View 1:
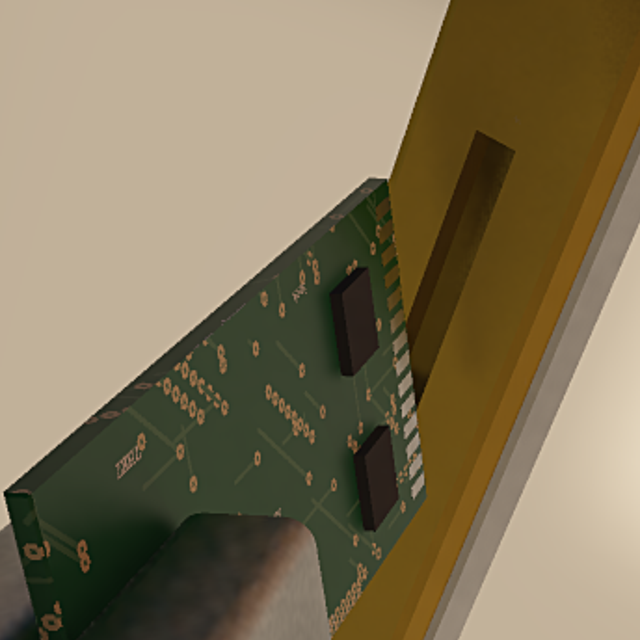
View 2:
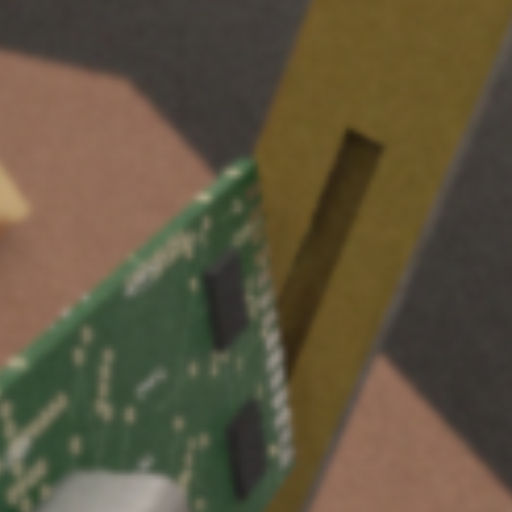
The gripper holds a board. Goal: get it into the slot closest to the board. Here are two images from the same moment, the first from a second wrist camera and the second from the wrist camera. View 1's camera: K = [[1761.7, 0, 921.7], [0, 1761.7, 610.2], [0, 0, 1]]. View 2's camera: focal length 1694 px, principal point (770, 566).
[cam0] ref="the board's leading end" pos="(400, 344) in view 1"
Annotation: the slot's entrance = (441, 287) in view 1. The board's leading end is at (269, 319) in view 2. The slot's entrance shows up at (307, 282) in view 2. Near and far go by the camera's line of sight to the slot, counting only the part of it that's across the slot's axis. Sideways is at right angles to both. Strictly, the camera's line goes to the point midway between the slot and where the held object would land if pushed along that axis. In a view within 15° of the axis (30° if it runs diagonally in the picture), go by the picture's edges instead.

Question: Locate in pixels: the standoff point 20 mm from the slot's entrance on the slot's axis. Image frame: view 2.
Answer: (267, 353)
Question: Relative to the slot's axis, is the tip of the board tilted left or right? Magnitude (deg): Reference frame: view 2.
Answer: right, 4°
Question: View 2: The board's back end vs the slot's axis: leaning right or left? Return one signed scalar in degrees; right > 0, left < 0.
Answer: -4
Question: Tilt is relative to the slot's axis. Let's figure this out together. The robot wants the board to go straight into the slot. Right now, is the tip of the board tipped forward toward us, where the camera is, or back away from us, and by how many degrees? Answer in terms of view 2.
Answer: Forward toward us, 5 degrees.
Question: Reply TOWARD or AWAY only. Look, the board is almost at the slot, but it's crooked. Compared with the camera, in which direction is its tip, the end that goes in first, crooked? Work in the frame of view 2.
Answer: TOWARD
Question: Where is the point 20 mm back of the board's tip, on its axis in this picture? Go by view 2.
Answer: (195, 406)
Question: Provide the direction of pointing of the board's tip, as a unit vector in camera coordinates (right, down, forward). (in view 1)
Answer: [0.05, -0.49, 0.87]
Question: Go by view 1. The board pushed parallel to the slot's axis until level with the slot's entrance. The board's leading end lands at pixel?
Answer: (454, 293)
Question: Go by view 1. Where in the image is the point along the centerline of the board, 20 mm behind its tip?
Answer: (322, 434)
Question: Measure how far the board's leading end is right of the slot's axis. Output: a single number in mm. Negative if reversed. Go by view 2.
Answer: -1.3
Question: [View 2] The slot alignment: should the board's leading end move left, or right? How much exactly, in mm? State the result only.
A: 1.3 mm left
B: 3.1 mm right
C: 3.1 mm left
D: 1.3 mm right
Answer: D
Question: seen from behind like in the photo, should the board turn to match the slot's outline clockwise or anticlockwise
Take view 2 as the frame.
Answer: clockwise
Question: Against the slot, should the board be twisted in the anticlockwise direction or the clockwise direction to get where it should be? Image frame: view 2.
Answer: clockwise
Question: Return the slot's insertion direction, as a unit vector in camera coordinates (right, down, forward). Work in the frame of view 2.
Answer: [-0.06, -0.47, 0.88]
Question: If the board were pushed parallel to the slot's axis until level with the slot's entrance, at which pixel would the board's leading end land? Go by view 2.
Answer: (294, 276)
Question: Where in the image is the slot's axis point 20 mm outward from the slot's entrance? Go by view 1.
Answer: (349, 369)
